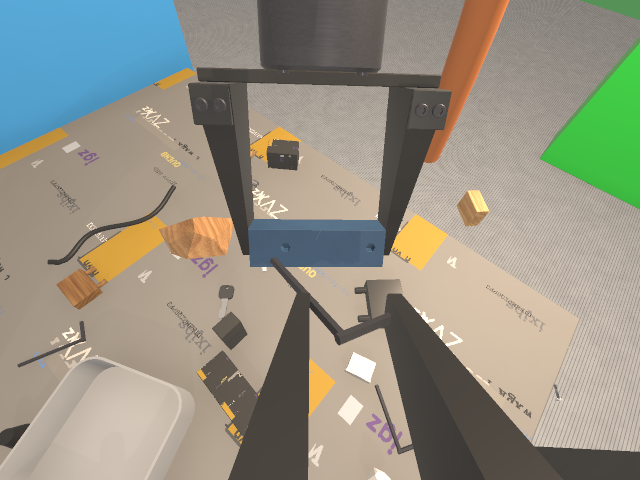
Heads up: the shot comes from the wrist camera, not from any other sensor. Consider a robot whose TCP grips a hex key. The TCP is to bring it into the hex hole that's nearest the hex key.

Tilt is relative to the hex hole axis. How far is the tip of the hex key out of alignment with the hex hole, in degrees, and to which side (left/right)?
29 degrees, left
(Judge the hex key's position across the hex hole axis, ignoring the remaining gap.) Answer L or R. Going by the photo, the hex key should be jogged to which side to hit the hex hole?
R
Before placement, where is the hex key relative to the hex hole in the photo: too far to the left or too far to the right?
It's too far to the left.
